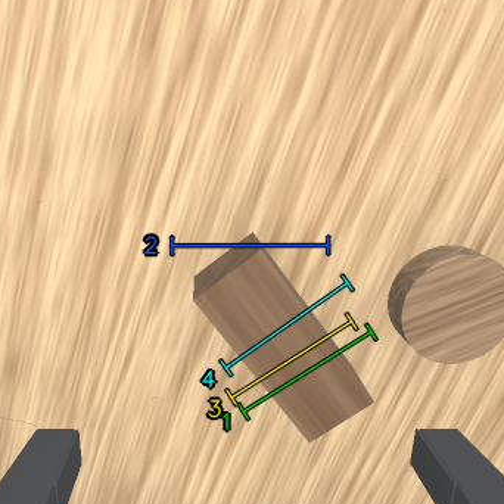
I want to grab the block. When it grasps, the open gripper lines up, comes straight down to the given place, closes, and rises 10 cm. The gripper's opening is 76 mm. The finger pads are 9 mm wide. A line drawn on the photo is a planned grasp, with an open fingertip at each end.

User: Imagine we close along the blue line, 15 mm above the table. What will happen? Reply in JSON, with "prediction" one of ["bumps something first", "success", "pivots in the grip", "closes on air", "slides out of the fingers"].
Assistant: {"prediction": "slides out of the fingers"}
